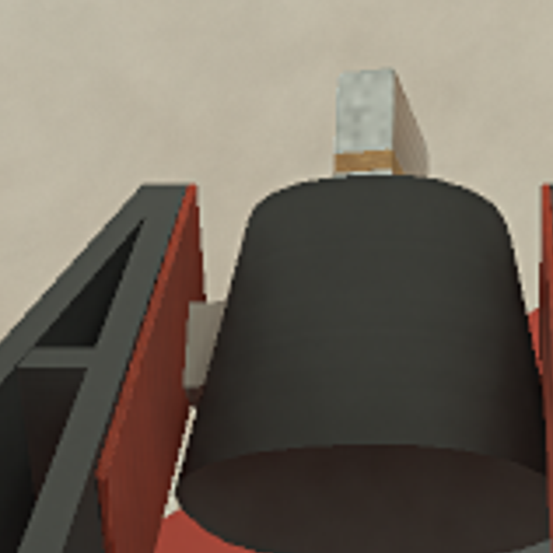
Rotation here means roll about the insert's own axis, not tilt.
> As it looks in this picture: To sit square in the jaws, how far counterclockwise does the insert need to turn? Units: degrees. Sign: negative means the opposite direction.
-9.9

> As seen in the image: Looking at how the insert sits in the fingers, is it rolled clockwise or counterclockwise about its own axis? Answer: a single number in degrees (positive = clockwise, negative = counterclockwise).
-9.9

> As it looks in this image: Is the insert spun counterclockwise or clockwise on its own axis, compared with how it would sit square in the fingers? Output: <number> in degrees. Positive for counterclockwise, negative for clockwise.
9.9
